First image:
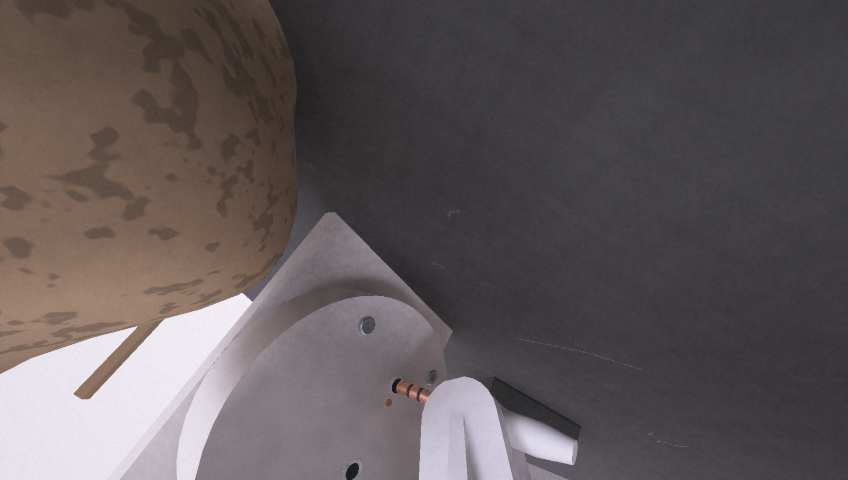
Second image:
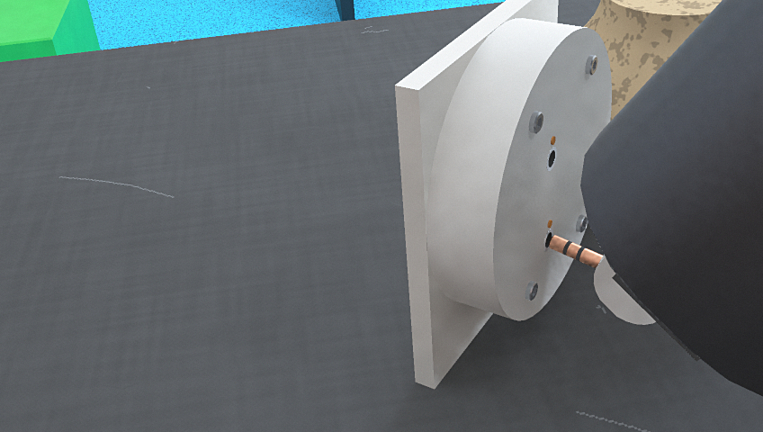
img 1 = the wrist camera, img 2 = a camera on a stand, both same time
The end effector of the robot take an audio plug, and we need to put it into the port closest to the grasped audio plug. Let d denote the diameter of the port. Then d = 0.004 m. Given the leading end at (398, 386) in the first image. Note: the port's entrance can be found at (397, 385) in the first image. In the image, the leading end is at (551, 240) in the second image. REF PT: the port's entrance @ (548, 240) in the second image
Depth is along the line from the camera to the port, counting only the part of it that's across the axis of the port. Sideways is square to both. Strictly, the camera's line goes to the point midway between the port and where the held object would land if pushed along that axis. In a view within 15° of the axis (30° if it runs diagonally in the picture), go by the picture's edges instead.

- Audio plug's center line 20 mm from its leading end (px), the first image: (459, 409)
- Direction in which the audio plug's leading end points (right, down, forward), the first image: [-0.80, -0.02, 0.60]
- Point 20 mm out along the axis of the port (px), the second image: (628, 261)
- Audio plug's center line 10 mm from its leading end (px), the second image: (588, 257)
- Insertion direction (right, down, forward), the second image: [-0.85, -0.24, 0.47]
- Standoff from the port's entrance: 0.7 mm
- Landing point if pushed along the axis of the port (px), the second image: (548, 240)
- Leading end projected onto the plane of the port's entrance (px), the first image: (397, 385)

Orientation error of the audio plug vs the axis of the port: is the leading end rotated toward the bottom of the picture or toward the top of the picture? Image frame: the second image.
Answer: Up

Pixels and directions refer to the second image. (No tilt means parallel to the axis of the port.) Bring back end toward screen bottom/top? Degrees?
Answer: Toward screen top, 8°

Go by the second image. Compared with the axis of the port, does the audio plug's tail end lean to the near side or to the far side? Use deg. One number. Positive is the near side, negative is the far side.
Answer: 2
